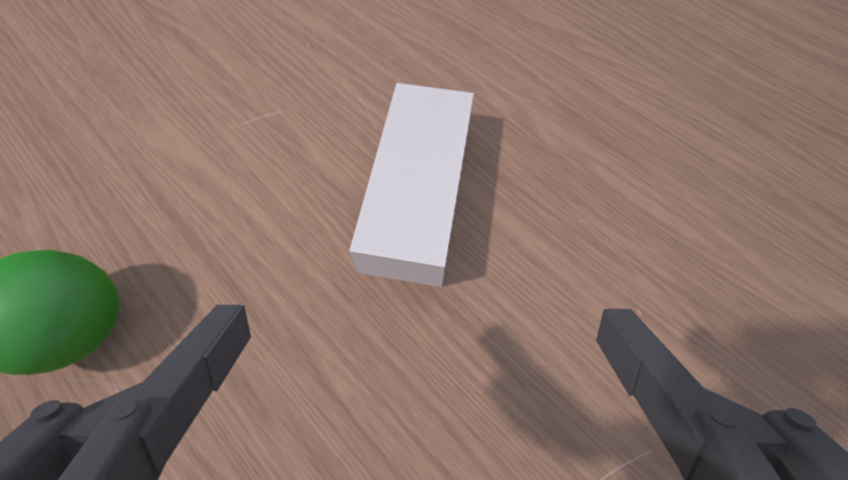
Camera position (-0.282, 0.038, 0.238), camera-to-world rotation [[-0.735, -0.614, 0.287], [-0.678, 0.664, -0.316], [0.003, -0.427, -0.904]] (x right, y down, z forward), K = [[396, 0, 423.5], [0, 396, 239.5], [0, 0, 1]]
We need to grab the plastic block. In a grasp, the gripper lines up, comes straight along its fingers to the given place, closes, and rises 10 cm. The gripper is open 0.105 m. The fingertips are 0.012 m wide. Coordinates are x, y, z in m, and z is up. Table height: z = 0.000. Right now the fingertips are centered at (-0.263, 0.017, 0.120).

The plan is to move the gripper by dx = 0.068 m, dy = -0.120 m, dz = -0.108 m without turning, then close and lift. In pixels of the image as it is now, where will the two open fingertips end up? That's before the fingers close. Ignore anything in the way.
(392, 165) and (544, 167)

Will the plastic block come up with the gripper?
No
